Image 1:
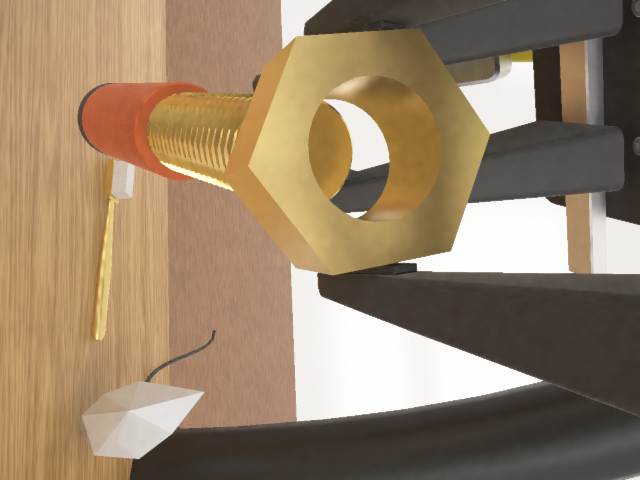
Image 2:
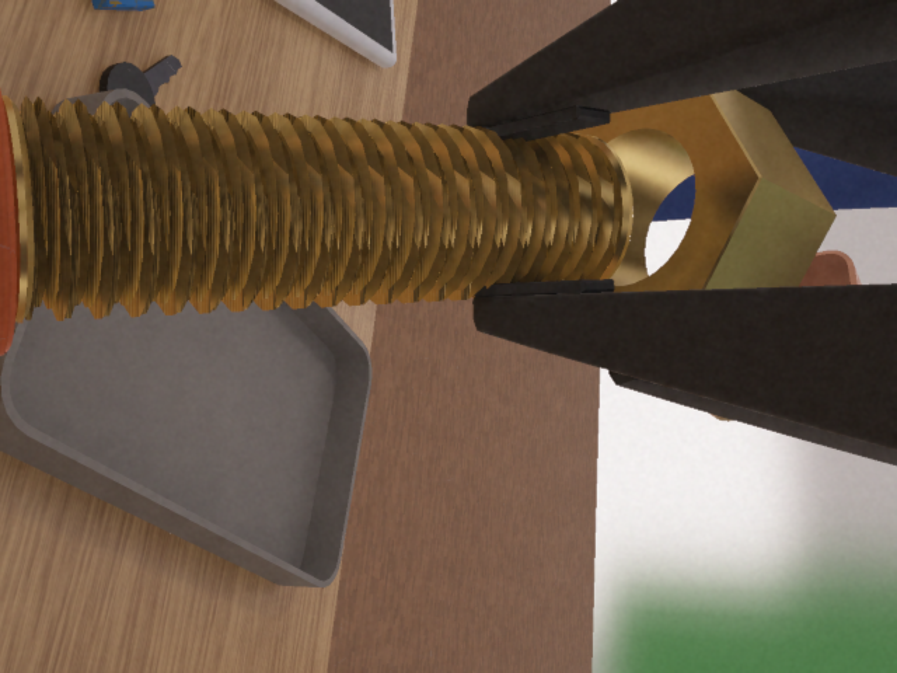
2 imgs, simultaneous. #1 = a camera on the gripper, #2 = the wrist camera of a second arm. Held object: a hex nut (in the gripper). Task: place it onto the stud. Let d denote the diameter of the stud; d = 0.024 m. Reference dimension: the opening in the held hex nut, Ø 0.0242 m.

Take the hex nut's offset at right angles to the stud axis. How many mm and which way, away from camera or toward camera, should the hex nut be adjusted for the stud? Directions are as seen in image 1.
1.9 mm toward the camera.

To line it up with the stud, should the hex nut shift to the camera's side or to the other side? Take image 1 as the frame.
the camera's side

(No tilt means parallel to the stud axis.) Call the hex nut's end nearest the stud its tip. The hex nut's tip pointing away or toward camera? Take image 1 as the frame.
away

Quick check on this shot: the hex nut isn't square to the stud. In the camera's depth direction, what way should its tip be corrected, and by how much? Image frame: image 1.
Toward the camera, 12°

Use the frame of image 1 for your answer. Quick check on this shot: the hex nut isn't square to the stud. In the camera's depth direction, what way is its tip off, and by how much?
Away from the camera, 12°

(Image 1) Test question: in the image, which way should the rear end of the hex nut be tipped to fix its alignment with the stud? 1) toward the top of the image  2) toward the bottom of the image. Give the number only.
2

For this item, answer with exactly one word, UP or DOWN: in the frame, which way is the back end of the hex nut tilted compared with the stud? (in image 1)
UP

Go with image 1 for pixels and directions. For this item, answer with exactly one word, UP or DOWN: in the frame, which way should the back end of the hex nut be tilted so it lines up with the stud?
DOWN
